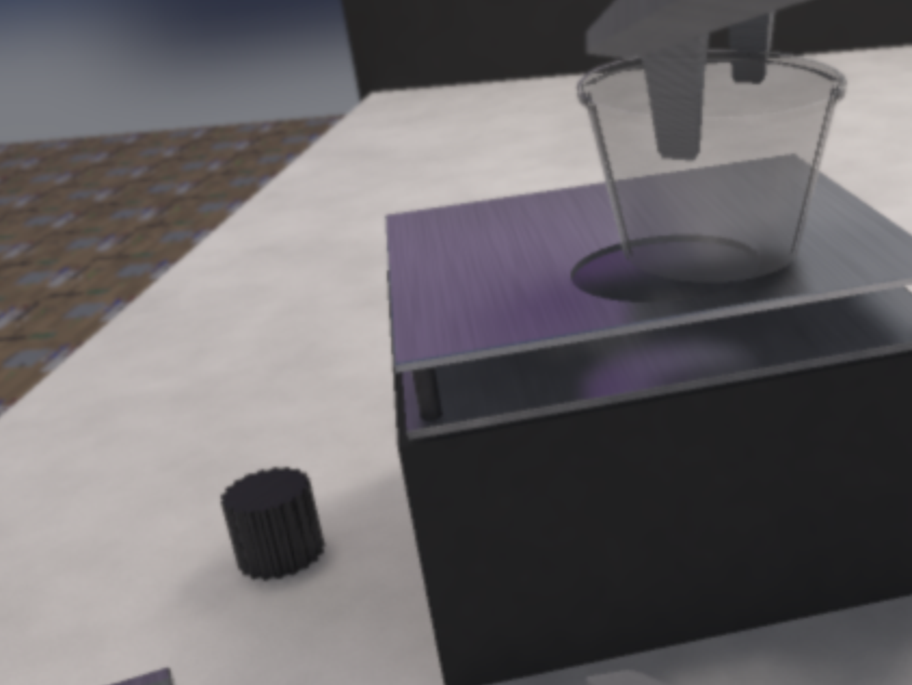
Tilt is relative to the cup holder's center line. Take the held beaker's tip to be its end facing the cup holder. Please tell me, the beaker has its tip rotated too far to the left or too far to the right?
Too far to the left.
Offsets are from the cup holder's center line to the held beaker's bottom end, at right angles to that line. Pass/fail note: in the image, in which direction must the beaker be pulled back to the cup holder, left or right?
Left
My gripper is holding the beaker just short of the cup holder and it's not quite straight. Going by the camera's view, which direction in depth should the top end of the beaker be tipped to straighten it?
Away from the camera
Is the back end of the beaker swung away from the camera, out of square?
No
